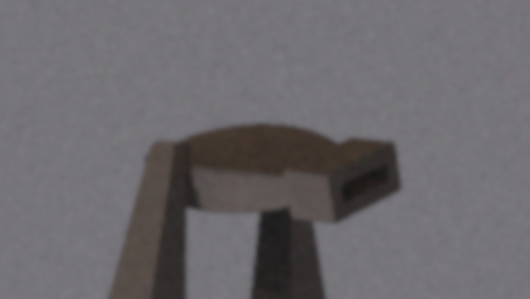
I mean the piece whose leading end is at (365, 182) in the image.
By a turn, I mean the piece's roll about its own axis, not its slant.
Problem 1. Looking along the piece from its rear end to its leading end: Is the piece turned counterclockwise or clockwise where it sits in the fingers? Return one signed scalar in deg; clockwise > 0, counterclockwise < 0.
18

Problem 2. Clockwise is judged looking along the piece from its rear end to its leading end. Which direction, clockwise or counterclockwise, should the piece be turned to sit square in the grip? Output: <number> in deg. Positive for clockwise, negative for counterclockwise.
-18

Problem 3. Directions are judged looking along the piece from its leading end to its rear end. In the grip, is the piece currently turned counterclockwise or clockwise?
counterclockwise
